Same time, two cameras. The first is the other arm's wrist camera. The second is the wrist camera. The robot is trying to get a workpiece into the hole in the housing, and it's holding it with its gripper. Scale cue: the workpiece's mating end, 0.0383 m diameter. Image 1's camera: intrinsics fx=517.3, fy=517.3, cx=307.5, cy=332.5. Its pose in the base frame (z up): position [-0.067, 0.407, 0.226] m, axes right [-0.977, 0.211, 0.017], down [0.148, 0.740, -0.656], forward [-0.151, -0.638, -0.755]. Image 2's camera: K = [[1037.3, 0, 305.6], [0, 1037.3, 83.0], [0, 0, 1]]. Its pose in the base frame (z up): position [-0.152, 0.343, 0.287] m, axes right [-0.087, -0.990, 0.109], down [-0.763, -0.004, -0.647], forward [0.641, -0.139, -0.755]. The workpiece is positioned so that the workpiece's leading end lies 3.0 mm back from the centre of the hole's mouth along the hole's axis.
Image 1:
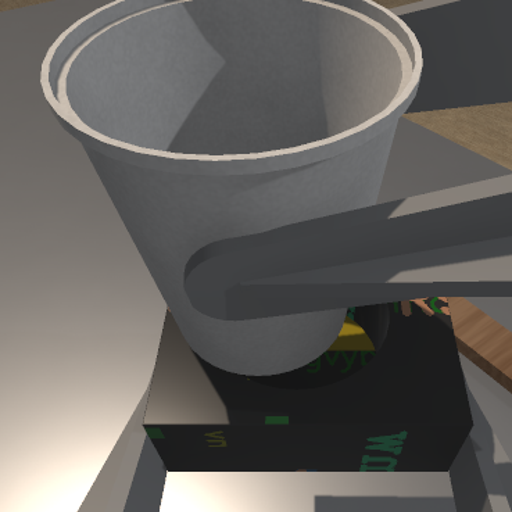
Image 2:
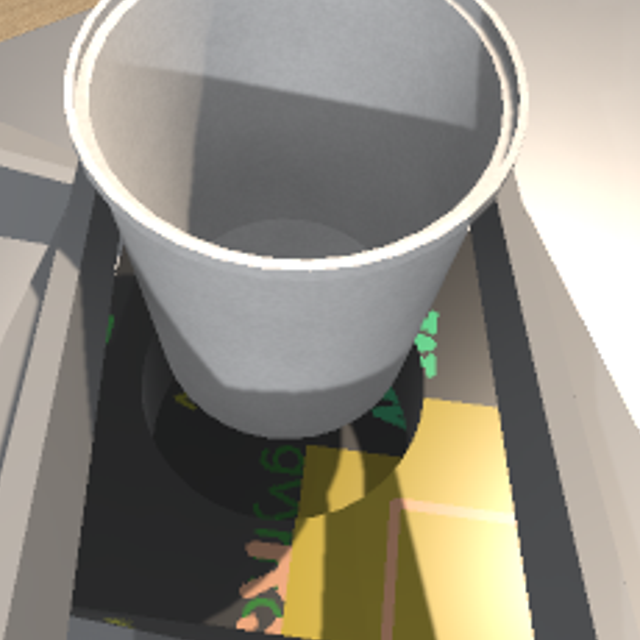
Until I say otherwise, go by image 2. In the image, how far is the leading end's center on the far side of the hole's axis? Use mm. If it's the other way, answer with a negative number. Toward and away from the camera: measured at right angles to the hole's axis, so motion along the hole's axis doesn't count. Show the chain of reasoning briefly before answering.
Image 2: leading end at (286, 319), hole at (283, 375)
Image 1: leading end at (262, 305), hole at (297, 310)
Let g be the gap along the axis, d the offset away from image 2's camera, and s the offset to the right in image 2
s ≈ -0.1 mm
In image 2 it looks 8.5 mm out along the axis: 0.44 g + 0.9 d = 8.5
In image 1 it looks 1.5 mm out along the axis: 0.63 g - 0.05 d + 0.77 s = 1.5
Solving: g = 3.1 mm, d = 7.9 mm
Final answer: 7.9
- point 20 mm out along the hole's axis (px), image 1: (296, 248)
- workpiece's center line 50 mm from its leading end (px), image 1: (240, 95)
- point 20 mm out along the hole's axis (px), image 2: (287, 309)
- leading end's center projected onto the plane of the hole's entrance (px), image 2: (285, 328)
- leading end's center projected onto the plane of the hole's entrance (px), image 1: (263, 313)
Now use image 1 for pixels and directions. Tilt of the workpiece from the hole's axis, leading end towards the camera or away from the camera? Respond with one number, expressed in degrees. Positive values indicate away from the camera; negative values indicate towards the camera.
0
